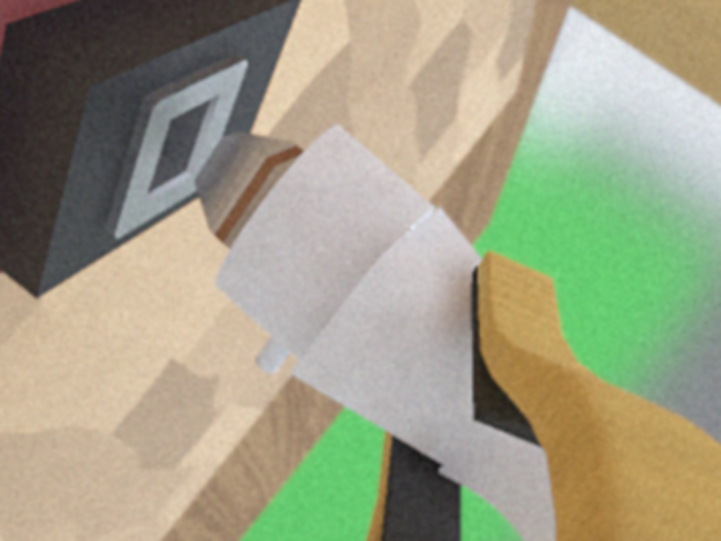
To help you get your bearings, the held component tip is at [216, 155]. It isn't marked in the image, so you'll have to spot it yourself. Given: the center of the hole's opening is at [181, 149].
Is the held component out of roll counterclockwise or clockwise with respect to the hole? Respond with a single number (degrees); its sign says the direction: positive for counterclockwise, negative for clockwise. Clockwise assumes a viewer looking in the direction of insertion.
-13
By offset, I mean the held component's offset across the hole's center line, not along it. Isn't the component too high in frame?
Yes
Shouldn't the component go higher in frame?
No
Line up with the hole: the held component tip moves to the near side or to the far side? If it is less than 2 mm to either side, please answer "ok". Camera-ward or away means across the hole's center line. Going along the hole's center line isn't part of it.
Far side
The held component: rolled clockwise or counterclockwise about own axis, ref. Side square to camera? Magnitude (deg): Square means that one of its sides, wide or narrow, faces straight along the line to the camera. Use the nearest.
31 deg counterclockwise
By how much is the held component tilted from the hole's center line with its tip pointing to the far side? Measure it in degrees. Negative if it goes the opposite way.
-4
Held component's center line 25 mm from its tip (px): [328, 253]
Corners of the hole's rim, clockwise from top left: [173, 121], [215, 99], [189, 174], [148, 198]
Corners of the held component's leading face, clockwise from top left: [221, 137], [239, 131], [212, 172], [193, 180]
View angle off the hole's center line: 67 deg
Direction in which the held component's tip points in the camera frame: [-0.76, -0.64, 0.10]
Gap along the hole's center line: 7 mm
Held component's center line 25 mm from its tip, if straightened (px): [334, 243]
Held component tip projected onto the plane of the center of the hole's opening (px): [184, 131]
